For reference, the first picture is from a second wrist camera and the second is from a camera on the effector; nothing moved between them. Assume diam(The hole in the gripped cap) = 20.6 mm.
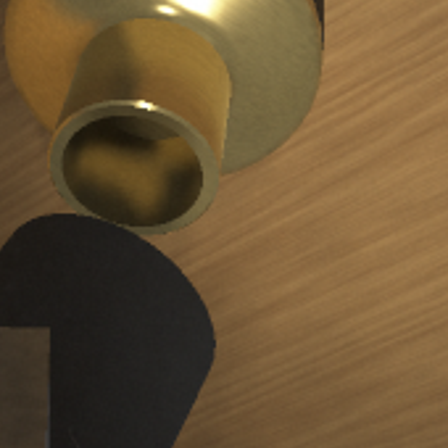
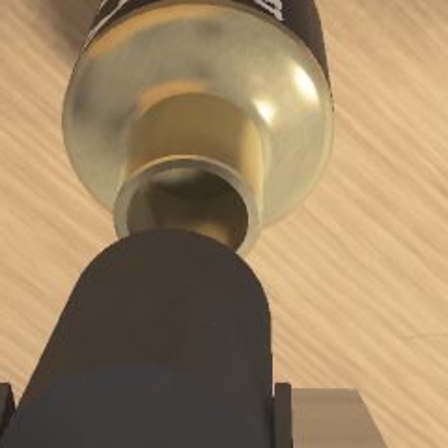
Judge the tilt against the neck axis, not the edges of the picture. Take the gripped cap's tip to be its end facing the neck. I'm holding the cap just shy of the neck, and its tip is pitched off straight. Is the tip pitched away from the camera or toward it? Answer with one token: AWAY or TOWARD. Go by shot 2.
AWAY
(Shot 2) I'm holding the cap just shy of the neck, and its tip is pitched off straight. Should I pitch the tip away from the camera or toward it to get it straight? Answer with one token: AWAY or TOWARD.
TOWARD
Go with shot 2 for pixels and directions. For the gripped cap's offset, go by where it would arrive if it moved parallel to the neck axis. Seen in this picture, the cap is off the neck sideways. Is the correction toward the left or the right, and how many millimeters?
Toward the right, 0.6 mm
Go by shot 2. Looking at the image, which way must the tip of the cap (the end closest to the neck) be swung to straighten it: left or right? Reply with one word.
left
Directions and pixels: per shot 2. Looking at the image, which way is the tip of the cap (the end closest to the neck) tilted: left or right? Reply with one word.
right
